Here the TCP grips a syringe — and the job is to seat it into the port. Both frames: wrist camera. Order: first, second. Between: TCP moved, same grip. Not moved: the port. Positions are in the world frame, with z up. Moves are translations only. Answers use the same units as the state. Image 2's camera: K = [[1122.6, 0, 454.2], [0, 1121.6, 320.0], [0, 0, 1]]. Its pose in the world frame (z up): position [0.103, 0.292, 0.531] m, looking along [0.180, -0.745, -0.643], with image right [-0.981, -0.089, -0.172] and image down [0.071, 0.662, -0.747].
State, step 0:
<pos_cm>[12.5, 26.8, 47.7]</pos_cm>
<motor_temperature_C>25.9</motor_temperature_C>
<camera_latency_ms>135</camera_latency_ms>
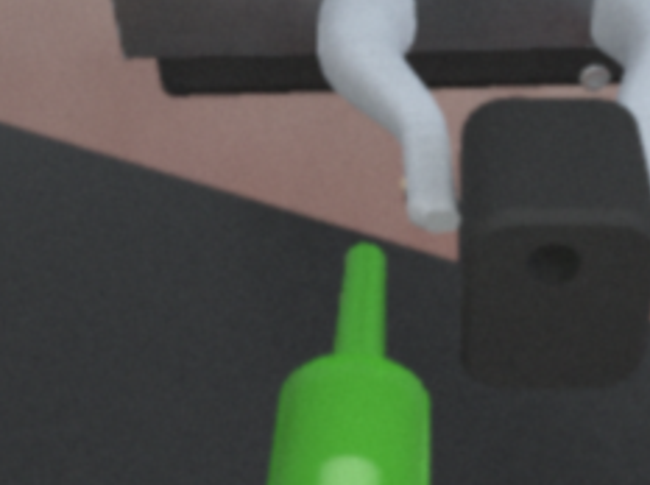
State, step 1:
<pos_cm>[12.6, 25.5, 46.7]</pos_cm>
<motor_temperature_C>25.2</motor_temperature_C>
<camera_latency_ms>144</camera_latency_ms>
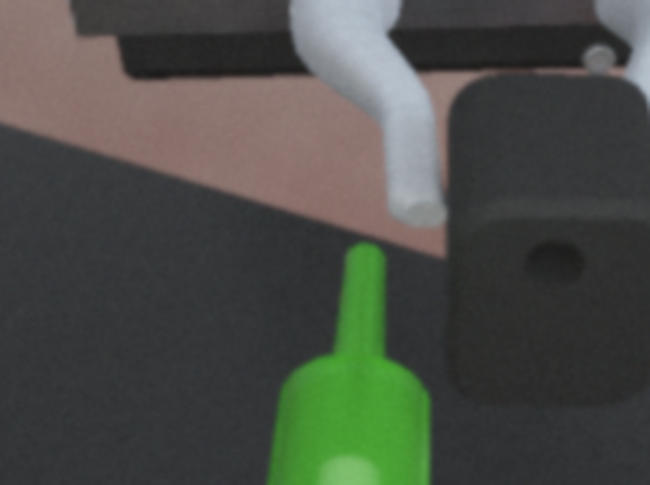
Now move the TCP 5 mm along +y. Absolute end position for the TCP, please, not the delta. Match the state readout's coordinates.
[12.6, 26.0, 46.7]
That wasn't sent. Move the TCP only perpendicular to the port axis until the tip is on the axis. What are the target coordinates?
[10.9, 25.3, 46.3]
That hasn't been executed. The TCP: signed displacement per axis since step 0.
[0.1, -1.3, -1.0]
